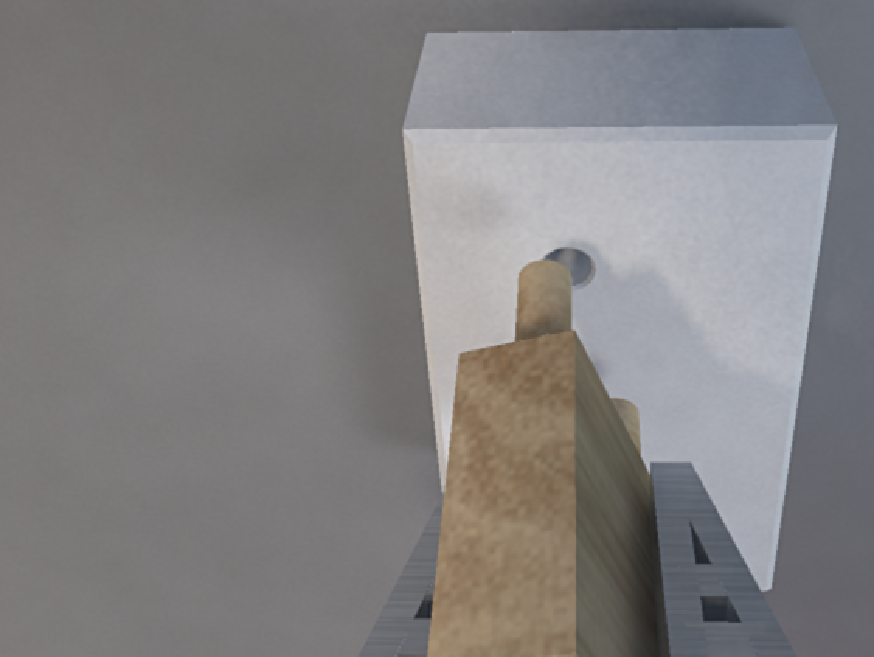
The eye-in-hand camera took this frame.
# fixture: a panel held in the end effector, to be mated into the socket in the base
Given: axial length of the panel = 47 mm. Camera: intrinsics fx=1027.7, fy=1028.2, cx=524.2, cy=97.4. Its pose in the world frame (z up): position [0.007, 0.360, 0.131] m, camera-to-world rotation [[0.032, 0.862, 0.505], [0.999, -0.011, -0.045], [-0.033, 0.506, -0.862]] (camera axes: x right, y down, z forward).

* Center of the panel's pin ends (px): (582, 345)
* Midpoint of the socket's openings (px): (568, 349)
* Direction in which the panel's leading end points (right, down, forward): [0.03, -0.62, 0.78]
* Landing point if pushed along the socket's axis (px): (581, 305)

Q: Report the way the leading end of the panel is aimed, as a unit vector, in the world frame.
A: [-0.14, 0.01, -0.99]

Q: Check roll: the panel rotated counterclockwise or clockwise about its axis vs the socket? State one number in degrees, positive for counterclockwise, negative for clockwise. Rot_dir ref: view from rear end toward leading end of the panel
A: 18

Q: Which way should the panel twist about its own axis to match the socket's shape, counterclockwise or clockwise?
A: Clockwise

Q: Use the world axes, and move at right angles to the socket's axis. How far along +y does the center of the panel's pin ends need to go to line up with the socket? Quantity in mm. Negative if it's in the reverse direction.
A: -1.8

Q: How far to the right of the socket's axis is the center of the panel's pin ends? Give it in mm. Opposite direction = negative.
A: 1.9

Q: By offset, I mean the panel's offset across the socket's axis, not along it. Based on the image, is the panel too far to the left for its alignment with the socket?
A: No

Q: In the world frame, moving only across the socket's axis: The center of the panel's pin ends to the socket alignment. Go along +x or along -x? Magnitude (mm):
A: +x, 7.9 mm

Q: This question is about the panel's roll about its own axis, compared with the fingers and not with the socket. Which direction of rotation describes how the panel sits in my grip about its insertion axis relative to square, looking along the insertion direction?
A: Counterclockwise

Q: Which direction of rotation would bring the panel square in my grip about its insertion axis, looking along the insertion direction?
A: Clockwise

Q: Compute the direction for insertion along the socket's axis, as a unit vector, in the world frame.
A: [0.00, 0.00, -1.00]

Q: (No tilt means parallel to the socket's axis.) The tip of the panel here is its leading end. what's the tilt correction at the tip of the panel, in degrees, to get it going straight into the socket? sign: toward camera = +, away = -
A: -8°

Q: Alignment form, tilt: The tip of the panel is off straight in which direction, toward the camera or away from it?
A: The tip is off straight by 8° toward the camera.

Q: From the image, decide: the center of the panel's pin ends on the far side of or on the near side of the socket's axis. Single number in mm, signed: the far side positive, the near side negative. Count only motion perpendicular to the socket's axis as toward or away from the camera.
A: -7.9
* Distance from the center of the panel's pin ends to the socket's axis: 8.1 mm
